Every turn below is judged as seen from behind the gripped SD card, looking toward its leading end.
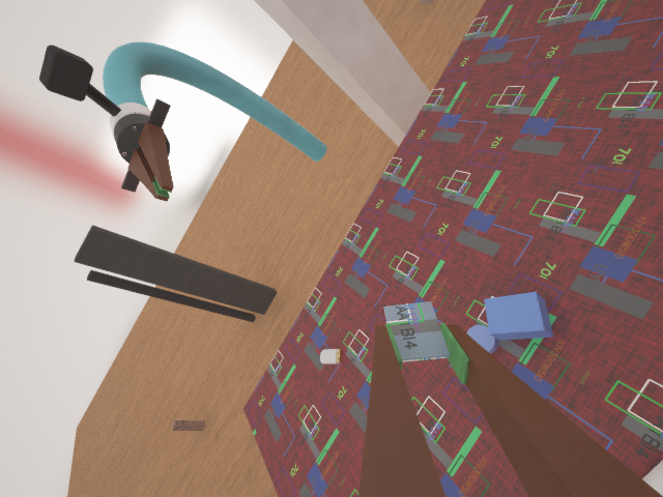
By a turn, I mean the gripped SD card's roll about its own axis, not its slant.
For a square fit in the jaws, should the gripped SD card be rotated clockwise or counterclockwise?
Clockwise
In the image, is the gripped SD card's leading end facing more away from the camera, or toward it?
Away
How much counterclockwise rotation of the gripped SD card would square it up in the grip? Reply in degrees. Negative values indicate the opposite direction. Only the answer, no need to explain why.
-8
